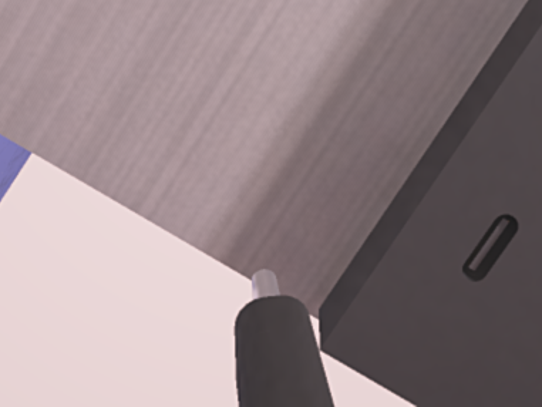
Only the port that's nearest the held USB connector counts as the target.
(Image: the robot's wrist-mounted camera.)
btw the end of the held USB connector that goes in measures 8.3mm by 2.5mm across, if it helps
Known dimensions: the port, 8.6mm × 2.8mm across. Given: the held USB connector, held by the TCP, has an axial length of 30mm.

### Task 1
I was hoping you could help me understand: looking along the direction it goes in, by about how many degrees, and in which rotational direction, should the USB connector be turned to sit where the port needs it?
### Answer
32.7° clockwise

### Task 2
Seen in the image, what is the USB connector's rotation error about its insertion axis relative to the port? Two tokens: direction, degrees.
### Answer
anticlockwise 32.7

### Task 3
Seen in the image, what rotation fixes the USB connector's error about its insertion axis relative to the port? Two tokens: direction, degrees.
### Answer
clockwise 32.7

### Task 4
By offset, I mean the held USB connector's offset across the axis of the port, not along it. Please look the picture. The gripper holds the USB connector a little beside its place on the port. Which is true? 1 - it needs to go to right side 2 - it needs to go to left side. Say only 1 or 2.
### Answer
1

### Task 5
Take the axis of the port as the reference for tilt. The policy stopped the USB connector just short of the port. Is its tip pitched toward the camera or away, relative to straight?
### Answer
Its tip is pitched toward the camera.

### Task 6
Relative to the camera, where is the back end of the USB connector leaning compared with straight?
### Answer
Away from the camera

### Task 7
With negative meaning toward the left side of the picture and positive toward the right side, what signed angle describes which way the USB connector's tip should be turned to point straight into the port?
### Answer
+9.1°

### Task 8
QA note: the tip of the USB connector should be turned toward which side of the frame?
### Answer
Right

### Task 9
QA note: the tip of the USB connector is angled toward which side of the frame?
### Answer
Left
